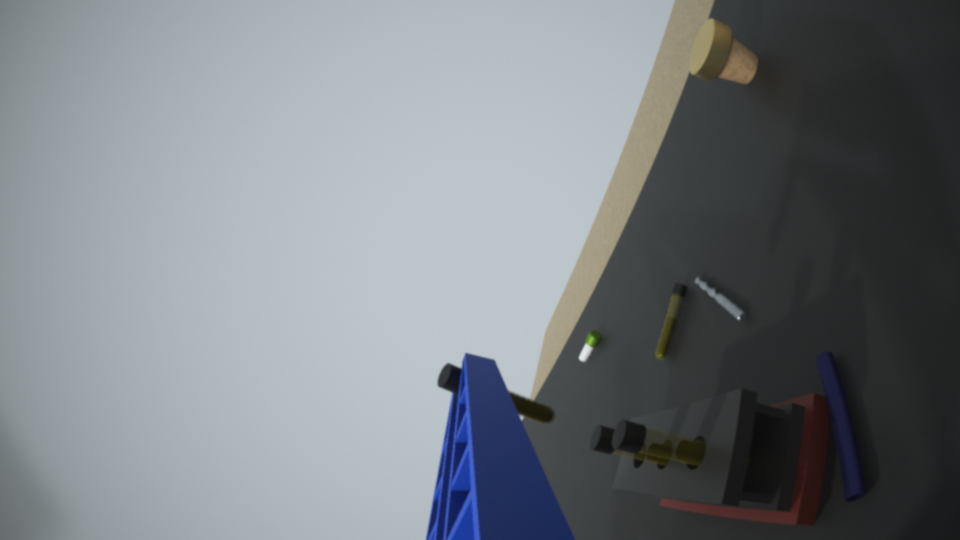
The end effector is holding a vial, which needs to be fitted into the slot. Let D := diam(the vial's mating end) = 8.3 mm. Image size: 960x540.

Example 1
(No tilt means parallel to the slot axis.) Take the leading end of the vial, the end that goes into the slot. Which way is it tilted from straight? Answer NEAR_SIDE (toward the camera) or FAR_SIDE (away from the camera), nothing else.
FAR_SIDE

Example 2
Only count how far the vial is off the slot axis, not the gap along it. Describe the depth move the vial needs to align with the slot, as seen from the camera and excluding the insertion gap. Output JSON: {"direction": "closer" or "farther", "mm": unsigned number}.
{"direction": "closer", "mm": 5.1}

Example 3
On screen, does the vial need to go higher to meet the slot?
No
